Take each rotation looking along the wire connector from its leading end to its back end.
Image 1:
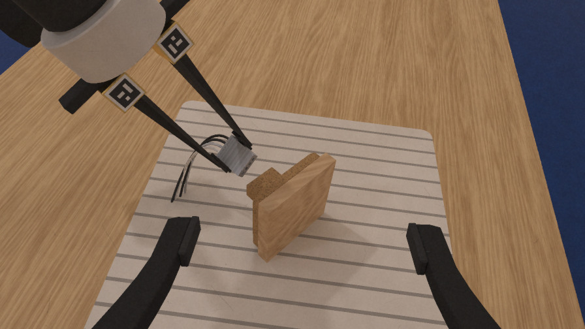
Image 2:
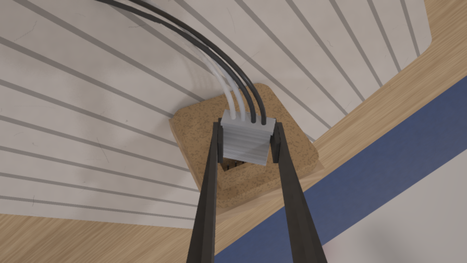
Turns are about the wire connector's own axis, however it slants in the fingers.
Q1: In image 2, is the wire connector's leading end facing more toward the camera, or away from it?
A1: away
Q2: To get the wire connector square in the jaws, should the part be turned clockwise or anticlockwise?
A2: clockwise
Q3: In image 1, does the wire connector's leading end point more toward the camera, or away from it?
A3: toward
